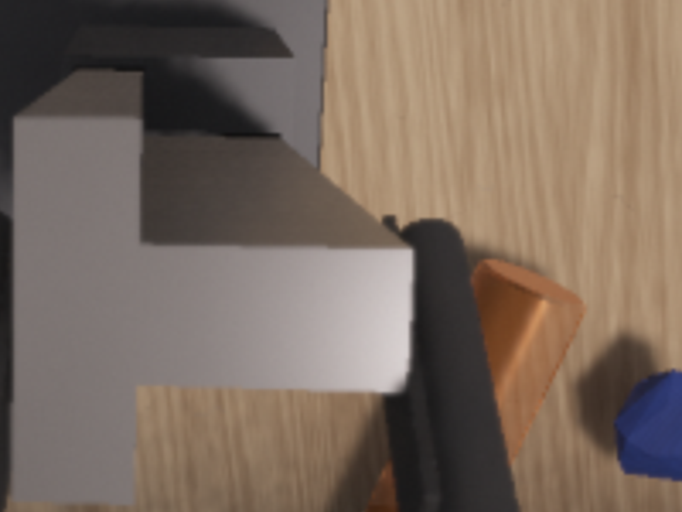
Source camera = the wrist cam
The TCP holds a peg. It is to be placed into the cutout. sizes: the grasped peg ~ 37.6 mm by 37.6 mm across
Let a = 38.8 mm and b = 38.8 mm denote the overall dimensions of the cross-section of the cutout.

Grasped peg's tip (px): (177, 173)
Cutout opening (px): (175, 171)
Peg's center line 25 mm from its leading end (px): (181, 190)
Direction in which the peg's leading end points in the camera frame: [0.06, -0.13, 0.99]
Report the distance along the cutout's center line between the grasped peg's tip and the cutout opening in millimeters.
Unclear when looking along the axis: probably 0 to 21 mm. A look from the side would help.
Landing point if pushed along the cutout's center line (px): (177, 170)
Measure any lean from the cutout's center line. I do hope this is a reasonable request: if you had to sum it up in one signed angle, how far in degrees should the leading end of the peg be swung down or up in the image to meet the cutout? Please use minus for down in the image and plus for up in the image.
+6°
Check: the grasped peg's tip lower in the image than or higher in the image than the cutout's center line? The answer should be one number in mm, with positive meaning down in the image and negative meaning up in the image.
-0.1
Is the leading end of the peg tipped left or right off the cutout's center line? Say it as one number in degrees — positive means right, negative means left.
-1
